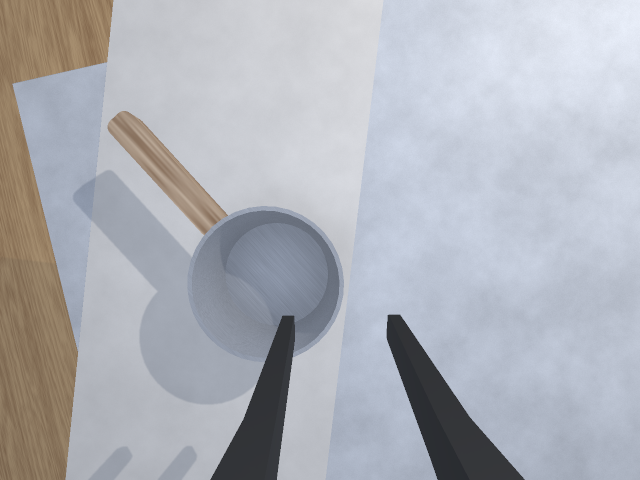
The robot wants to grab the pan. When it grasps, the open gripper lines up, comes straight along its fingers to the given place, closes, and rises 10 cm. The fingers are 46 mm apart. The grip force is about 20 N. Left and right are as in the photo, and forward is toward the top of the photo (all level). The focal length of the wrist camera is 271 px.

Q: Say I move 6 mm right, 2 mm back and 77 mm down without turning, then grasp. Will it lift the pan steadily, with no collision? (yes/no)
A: no

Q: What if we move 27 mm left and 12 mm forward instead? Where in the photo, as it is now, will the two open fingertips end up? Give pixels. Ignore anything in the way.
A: (241, 302) and (333, 301)

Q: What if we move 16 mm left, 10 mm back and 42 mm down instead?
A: (275, 319) and (346, 318)

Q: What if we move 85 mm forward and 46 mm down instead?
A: (301, 175) and (370, 175)

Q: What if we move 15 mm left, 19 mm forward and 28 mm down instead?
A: (274, 278) and (350, 277)

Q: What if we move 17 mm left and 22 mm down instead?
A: (268, 313) and (347, 313)

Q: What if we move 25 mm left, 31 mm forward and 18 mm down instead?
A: (253, 260) and (334, 259)

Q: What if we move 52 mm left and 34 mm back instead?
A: (191, 393) and (283, 392)

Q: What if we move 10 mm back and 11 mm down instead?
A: (296, 336) and (381, 336)
